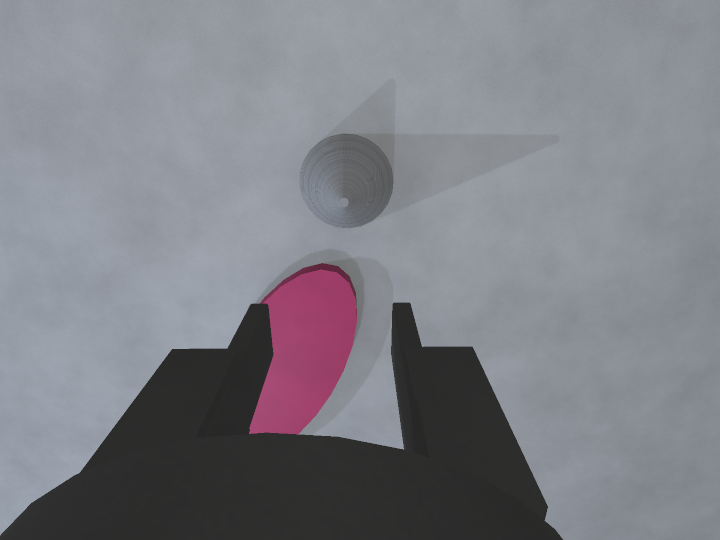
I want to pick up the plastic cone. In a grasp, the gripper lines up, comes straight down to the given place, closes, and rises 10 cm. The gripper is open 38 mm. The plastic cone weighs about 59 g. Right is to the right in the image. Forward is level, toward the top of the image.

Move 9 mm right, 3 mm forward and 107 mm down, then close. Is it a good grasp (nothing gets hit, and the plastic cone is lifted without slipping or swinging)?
No

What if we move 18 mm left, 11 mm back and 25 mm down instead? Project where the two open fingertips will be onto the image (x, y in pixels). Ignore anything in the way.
[240, 320] and [338, 319]

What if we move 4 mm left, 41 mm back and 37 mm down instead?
[286, 367] and [372, 366]

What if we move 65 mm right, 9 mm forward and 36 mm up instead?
[521, 372] and [686, 371]
